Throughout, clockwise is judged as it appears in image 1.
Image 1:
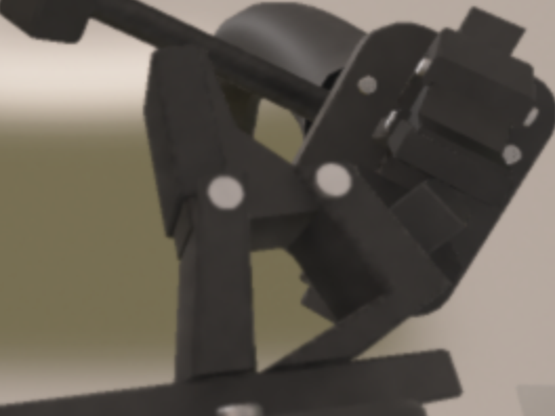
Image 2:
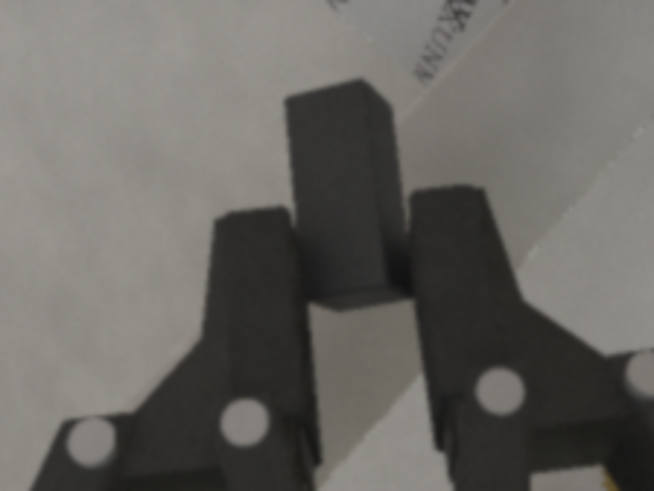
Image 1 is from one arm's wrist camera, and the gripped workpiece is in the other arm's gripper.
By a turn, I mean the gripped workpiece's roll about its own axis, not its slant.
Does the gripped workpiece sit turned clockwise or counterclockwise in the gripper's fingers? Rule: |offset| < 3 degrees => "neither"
Clockwise

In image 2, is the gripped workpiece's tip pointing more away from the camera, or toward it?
Away
